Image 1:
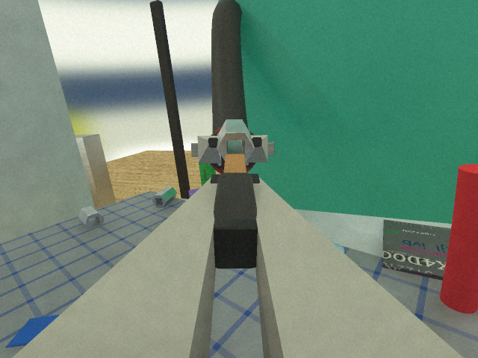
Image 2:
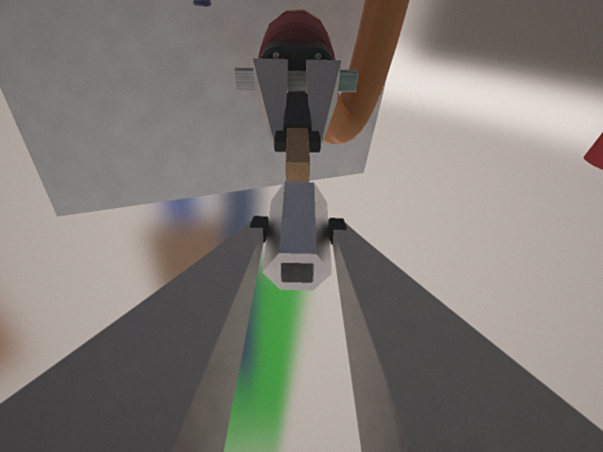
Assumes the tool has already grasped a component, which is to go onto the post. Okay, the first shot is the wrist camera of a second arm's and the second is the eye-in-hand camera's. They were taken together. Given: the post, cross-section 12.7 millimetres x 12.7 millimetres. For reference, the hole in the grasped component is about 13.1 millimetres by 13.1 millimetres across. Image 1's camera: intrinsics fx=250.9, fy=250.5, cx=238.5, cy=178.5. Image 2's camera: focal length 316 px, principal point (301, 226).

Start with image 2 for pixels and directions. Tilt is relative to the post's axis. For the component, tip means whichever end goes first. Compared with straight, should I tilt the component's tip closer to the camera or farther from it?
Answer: Farther from the camera.
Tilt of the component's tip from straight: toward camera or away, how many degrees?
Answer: Toward, 2°
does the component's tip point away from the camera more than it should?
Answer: no
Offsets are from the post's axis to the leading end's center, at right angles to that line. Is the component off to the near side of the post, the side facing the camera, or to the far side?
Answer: far
